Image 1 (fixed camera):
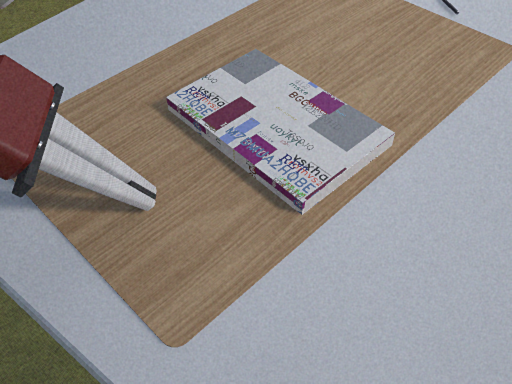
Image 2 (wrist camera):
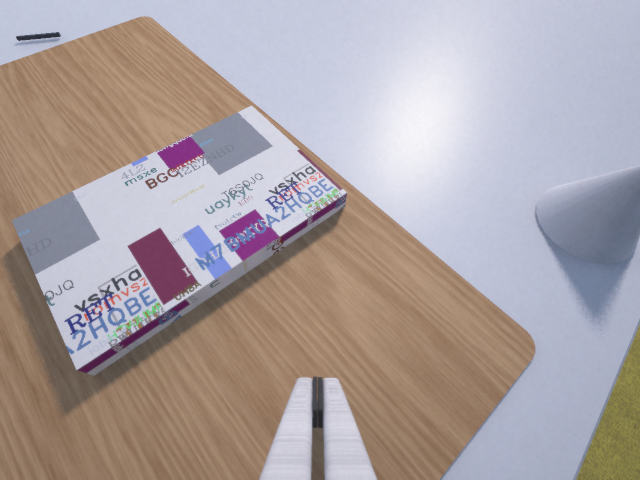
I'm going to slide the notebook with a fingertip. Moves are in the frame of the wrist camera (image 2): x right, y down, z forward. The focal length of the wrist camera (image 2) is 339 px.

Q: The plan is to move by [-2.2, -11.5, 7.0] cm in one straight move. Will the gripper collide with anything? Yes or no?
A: Yes

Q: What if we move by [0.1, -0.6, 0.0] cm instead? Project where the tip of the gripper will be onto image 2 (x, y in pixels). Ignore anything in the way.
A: [320, 370]

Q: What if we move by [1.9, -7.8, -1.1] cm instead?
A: [363, 204]

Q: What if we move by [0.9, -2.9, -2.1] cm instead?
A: [341, 330]
